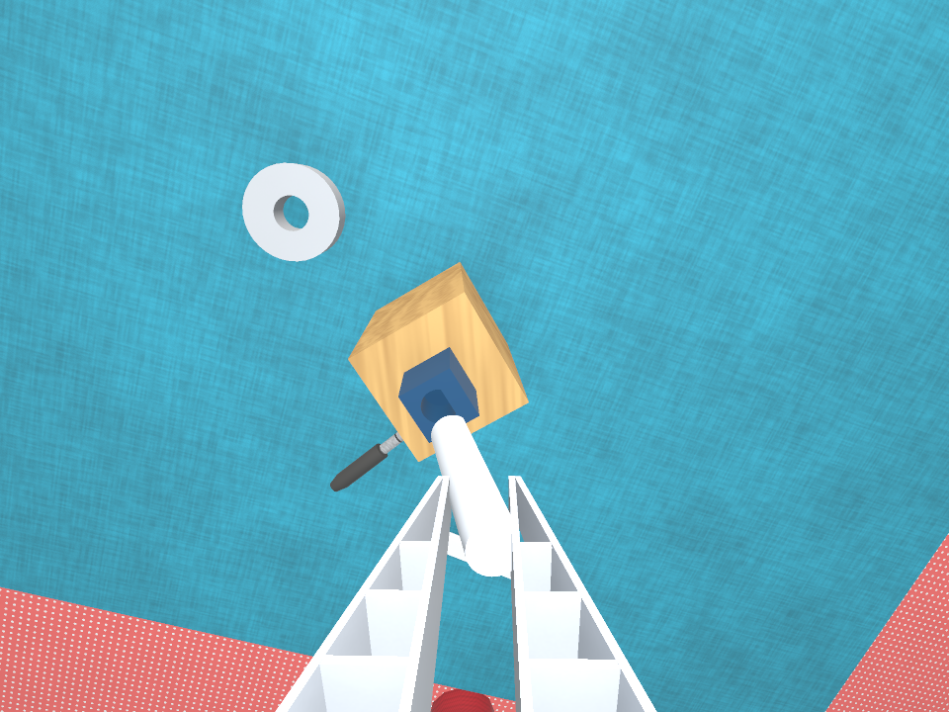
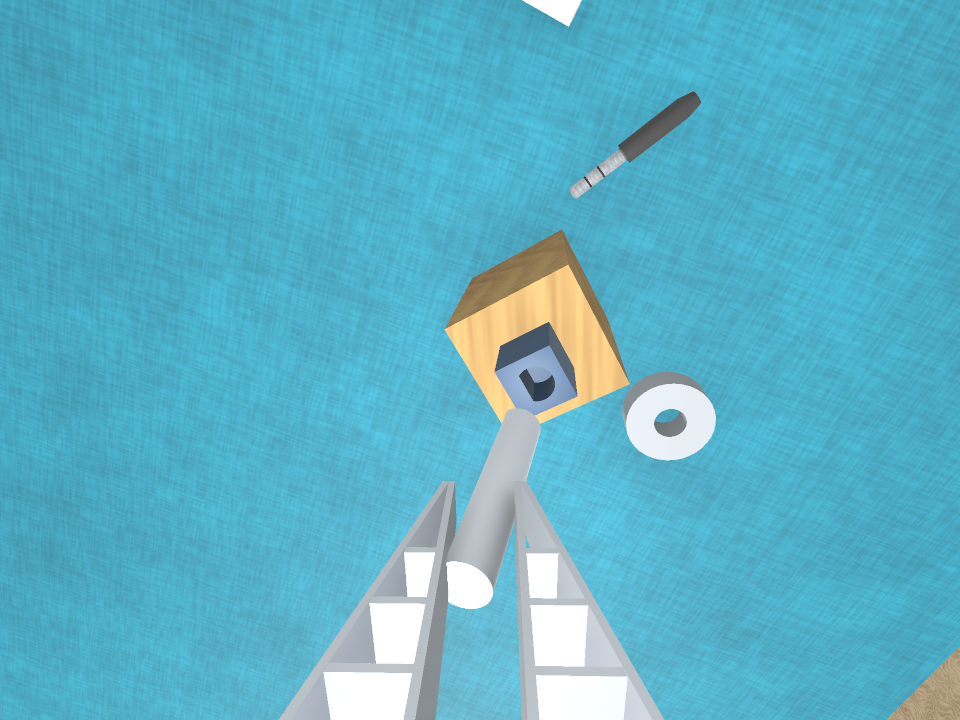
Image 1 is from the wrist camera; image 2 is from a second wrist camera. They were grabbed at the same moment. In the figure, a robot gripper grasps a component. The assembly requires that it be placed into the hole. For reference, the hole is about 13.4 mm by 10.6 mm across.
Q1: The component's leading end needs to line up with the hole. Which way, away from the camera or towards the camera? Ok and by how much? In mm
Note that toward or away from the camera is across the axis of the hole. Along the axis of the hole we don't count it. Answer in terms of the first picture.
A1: 2.2 mm away
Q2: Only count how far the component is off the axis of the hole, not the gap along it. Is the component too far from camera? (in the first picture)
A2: No
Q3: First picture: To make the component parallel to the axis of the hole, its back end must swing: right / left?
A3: Left
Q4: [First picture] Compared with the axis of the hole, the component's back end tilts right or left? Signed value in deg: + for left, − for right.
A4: -8
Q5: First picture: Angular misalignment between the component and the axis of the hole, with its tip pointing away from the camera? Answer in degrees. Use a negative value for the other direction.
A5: +4
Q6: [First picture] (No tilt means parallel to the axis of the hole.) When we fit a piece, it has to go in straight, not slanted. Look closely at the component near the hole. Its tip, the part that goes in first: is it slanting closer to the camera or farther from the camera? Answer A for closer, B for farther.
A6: B
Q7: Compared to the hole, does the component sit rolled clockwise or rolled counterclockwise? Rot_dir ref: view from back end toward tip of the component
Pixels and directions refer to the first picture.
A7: Clockwise
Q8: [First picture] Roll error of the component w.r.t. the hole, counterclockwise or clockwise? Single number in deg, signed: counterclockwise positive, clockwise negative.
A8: -29
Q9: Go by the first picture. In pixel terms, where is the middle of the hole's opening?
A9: (439, 406)
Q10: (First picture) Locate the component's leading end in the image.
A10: (451, 434)
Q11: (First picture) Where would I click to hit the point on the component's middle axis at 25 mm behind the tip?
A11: (465, 469)
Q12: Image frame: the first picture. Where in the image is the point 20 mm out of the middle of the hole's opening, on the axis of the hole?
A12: (438, 430)
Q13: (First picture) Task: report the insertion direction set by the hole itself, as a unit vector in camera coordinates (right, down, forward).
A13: [-0.04, -0.30, 0.95]
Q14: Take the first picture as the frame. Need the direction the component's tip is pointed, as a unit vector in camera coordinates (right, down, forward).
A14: [-0.19, -0.23, 0.95]
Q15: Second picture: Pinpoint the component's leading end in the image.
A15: (519, 426)
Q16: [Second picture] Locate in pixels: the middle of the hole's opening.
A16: (535, 384)
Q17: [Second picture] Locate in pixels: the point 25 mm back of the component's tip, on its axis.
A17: (501, 476)
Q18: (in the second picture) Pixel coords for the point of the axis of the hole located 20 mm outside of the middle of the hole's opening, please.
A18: (534, 410)
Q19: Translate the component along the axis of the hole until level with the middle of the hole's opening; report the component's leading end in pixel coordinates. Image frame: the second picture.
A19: (523, 388)
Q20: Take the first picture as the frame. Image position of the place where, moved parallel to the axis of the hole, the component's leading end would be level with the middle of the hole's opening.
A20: (451, 401)
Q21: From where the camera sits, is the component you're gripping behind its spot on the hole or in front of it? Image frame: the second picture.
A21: Behind
